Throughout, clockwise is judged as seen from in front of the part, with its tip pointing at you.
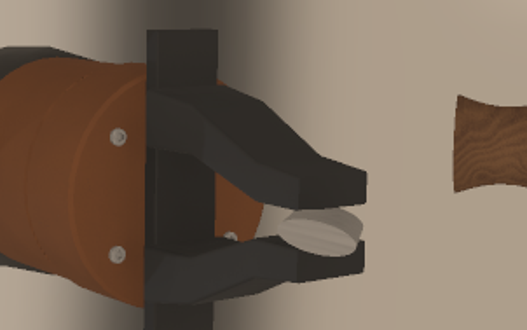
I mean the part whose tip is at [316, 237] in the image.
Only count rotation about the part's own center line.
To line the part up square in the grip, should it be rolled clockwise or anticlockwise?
Anticlockwise

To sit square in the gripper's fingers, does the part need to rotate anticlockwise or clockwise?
Anticlockwise
